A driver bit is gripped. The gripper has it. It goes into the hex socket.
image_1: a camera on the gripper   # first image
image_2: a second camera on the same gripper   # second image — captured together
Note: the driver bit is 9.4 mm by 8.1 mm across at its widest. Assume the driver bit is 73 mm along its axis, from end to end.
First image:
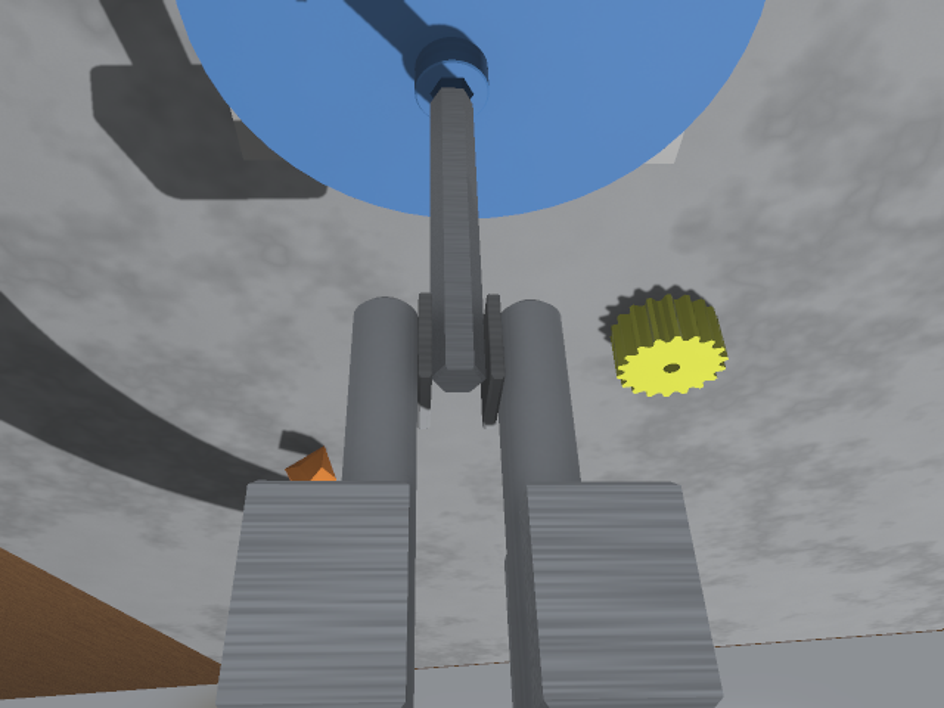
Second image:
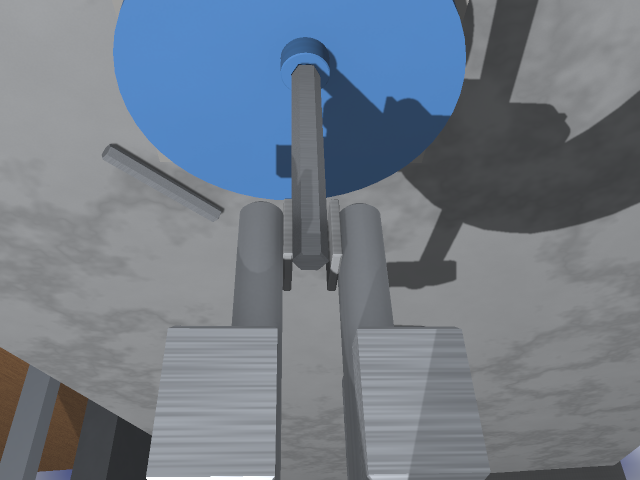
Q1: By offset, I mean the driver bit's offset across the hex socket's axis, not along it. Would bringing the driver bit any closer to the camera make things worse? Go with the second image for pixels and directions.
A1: Yes
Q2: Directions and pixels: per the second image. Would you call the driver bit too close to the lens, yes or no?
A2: Yes
